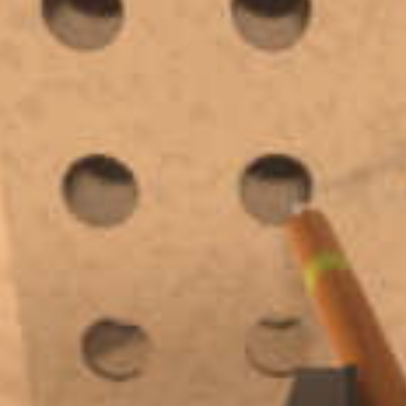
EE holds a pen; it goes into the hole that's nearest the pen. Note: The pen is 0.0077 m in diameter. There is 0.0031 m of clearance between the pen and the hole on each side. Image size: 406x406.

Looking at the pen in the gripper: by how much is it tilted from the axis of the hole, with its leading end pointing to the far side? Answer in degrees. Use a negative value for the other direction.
0.8
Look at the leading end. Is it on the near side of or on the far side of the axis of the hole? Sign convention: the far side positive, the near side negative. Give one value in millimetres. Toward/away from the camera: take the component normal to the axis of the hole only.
2.4
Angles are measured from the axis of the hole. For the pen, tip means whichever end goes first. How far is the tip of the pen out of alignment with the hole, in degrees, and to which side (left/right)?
6.9 degrees, left
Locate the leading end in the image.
(297, 204)
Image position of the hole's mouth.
(276, 190)
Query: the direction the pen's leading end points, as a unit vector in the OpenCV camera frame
[-0.21, -0.52, 0.83]
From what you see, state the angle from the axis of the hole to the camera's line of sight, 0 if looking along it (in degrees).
19.8
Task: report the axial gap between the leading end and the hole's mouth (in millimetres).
1.3
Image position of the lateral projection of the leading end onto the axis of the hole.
(276, 192)
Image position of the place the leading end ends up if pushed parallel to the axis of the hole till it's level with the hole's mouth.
(297, 201)
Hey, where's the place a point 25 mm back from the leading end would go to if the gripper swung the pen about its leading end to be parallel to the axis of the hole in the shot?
(302, 257)
